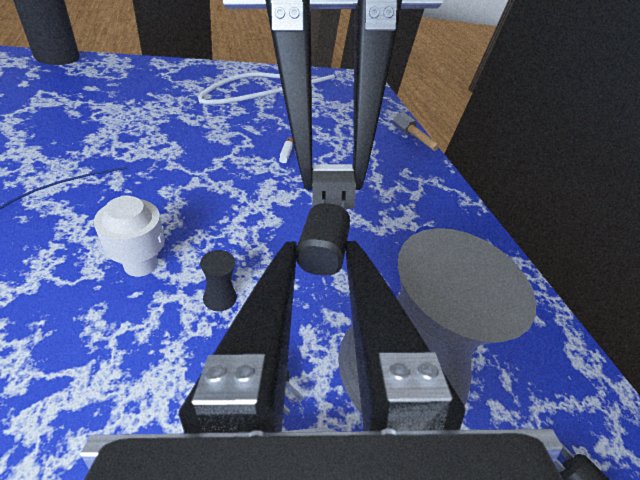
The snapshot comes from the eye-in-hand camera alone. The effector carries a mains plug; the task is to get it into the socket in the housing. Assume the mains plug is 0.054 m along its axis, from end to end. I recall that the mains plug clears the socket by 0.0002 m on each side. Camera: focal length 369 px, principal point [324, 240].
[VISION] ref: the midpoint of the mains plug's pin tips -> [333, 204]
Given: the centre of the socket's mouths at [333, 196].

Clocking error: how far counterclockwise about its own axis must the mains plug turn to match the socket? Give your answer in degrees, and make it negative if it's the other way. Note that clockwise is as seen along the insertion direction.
0.0

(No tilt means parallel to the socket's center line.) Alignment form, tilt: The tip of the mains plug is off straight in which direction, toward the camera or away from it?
The tip is off straight by 2.1° toward the camera.

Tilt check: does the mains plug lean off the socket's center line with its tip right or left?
right

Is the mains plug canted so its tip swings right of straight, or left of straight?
Right

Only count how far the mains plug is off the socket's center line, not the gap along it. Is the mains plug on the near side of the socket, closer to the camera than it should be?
No

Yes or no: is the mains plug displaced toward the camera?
No

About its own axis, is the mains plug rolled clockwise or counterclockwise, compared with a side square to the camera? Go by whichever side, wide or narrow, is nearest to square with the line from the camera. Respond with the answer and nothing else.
counterclockwise
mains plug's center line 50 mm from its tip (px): [319, 256]
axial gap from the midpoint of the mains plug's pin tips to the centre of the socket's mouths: 5.8 mm
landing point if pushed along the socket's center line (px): [333, 199]
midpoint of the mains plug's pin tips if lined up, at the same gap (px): [334, 200]
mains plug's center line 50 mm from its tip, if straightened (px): [336, 253]
